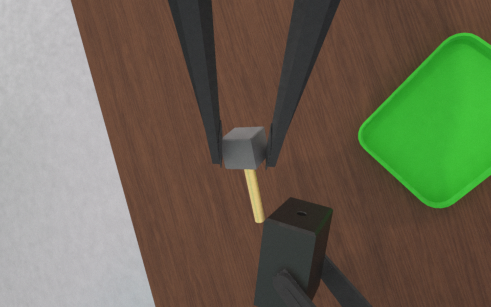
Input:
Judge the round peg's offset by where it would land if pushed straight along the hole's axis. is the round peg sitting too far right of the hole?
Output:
no
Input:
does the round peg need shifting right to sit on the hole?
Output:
yes
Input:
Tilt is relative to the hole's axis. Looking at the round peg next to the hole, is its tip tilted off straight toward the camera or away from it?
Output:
Its tip is tilted off away from the camera.
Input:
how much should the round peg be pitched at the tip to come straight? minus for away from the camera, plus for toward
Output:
+10.6°
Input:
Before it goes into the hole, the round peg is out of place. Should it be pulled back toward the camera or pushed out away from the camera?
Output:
Pushed out
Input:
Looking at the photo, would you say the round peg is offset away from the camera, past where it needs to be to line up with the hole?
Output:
No
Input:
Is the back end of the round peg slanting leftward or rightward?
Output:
It slants leftward.
